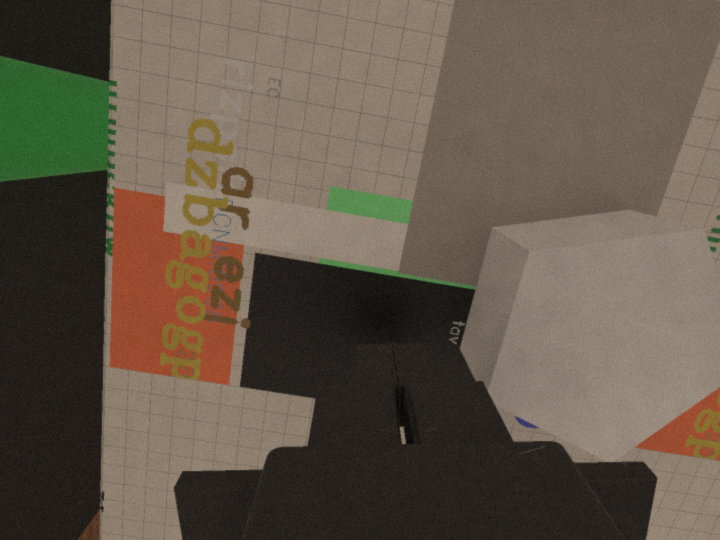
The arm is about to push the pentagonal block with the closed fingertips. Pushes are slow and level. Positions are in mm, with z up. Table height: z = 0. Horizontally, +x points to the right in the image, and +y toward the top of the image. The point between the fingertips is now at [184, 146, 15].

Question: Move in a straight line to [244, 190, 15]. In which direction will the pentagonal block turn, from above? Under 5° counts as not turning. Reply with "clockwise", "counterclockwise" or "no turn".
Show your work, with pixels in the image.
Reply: The push goes from [391, 359] to [568, 242].
In the image, it goes mostly right.
The center of mass is at [584, 324]. Projected to the push's height, it's at [578, 319].
The push's line passes above the center of mass.
Pushing right, above the center of mass, turns it clockwise.
Answer: clockwise
